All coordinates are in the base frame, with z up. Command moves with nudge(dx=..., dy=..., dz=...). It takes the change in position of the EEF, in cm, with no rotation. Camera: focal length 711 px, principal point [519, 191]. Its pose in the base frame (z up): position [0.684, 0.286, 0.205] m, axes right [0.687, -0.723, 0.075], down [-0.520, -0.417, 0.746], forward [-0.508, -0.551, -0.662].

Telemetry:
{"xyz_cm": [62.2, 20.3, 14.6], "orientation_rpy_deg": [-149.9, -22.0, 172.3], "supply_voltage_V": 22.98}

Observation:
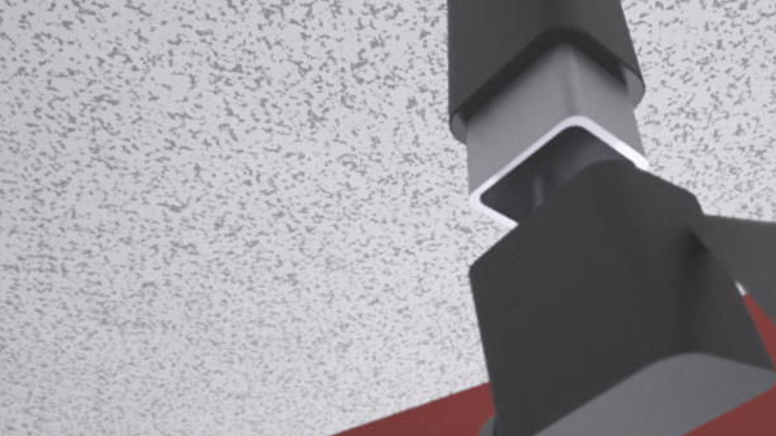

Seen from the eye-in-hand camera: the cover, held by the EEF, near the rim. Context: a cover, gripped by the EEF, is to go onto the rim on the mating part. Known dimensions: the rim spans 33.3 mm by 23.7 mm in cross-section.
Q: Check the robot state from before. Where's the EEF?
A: [62.2, 20.3, 14.6]
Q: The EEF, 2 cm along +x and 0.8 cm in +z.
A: nudge(dx=2.0, dy=0.0, dz=0.8)
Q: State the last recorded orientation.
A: [-149.9, -22.0, 172.3]
